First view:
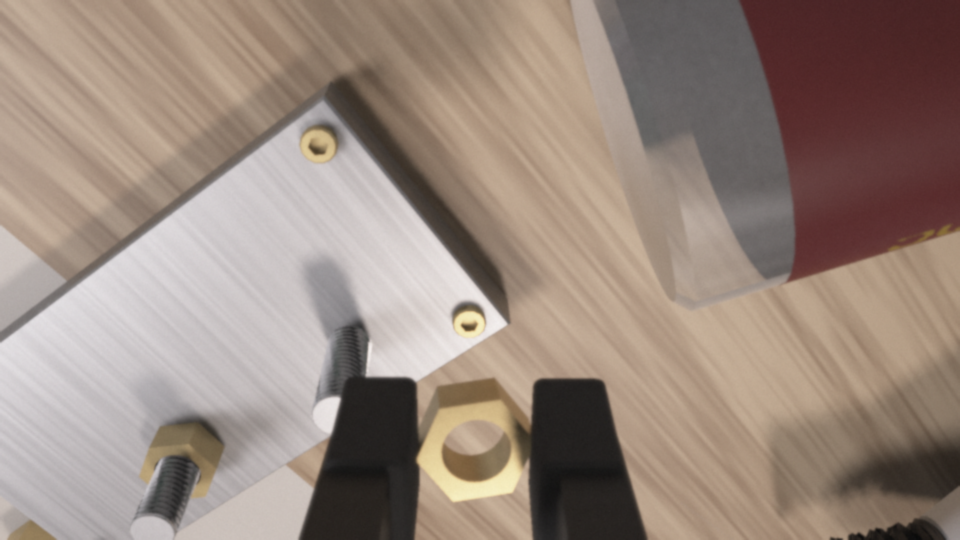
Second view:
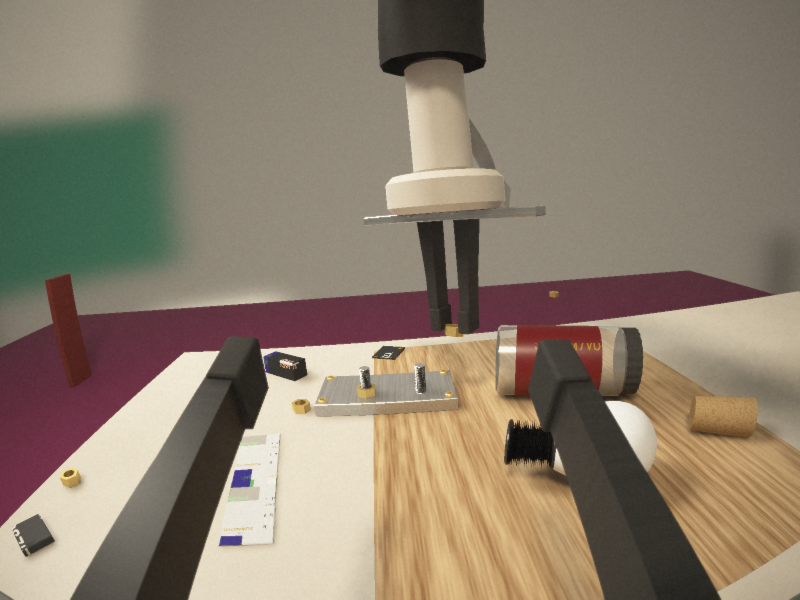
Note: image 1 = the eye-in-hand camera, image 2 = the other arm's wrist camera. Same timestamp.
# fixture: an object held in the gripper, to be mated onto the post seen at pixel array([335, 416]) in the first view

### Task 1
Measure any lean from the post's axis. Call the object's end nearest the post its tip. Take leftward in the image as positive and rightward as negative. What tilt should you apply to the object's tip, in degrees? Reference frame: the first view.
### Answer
-2°
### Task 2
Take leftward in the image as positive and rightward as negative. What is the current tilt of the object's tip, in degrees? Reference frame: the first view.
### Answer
2°
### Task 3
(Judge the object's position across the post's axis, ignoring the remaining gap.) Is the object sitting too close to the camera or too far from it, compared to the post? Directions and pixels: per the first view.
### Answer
Too close
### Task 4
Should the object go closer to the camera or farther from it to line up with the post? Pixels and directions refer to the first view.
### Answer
Farther
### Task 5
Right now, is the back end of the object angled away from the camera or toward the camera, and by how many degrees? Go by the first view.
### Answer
Toward the camera, 10 degrees
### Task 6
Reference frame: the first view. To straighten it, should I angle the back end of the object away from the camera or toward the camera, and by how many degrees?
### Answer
Away from the camera, 10 degrees
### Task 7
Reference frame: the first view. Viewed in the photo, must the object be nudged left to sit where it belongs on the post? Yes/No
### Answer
Yes
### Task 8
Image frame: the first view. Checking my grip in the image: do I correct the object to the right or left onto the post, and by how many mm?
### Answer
Left, 19.5 mm
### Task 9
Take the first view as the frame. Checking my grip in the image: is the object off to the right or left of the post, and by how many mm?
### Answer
Right, 19.5 mm
